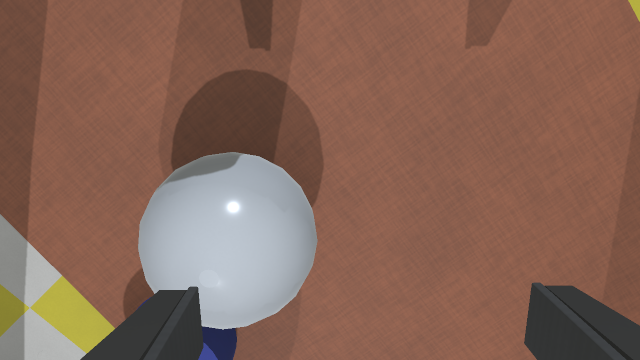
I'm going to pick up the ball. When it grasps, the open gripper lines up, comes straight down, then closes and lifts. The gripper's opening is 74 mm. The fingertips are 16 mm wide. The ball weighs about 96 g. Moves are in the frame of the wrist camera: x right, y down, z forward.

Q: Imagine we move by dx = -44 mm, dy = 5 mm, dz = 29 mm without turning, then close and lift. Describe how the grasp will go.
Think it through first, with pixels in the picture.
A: Open fingertips: [85, 299] and [331, 296]
Their height above the table: 74 mm
Way in: clear.
Between the pads: nothing. They close 6 mm short of it.
Answer: The fingers miss it, and close on air.

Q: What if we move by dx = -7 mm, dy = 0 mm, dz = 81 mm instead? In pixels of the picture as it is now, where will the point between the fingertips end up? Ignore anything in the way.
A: [327, 250]

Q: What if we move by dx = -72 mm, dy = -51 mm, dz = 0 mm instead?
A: [49, 91]
